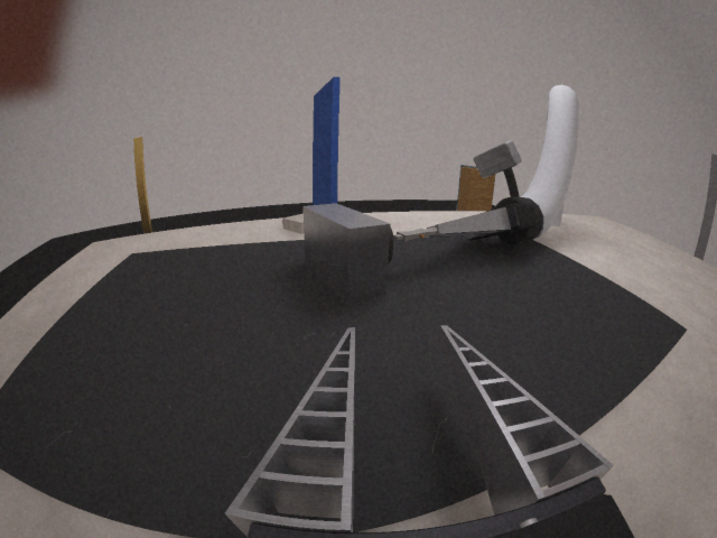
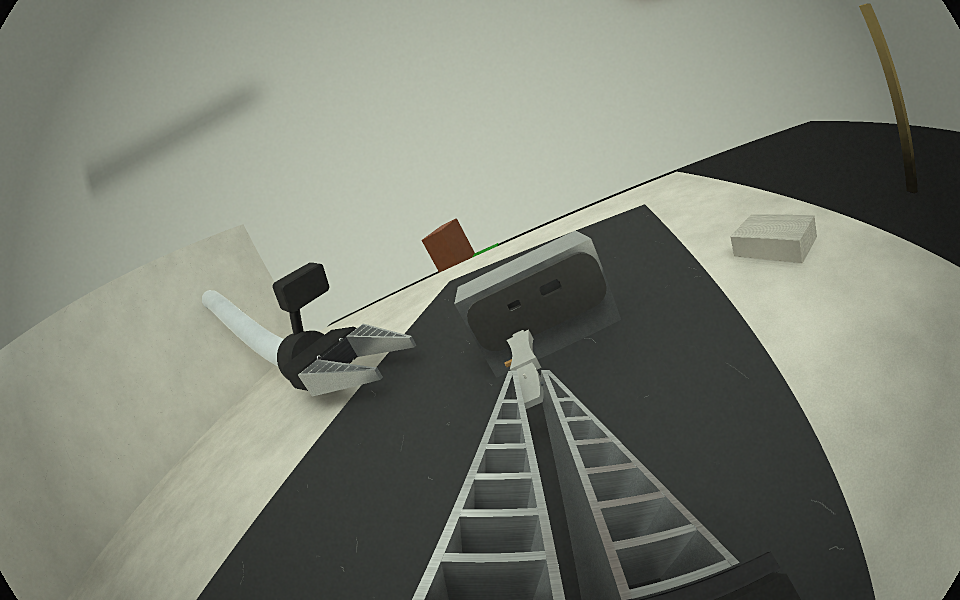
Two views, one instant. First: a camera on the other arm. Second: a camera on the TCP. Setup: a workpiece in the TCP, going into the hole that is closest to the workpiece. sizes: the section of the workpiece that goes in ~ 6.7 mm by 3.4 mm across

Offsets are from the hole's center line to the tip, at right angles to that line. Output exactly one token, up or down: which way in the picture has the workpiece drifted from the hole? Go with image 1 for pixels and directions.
down
